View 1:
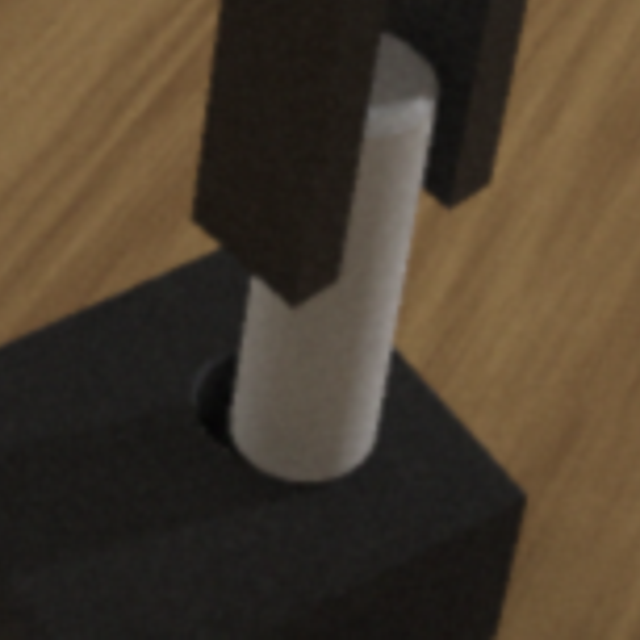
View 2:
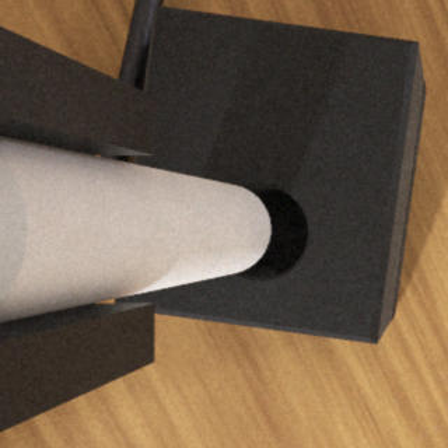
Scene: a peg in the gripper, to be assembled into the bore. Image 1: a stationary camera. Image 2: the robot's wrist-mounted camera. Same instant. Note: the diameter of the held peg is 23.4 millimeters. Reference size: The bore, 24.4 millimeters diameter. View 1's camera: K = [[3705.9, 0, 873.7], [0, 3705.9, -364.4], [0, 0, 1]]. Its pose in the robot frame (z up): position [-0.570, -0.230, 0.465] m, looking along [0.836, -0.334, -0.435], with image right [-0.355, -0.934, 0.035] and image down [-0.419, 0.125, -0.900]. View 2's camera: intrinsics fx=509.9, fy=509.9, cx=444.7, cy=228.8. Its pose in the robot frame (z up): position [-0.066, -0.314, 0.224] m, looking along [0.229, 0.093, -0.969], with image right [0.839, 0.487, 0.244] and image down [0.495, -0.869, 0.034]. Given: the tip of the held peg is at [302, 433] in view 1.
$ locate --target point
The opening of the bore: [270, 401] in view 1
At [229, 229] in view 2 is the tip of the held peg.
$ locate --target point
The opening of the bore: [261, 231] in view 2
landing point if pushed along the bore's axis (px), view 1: [302, 434]
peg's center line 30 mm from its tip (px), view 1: [322, 308]
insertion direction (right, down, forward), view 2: [0.00, 0.00, 1.00]
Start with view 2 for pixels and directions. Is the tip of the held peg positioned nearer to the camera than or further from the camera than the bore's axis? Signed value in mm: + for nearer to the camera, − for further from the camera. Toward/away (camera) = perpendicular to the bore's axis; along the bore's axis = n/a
-8
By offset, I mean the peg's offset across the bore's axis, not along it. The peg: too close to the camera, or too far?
Too far
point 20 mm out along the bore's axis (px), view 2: [229, 232]
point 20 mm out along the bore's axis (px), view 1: [283, 318]
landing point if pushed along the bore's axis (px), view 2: [229, 229]
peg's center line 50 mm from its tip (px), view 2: [103, 229]
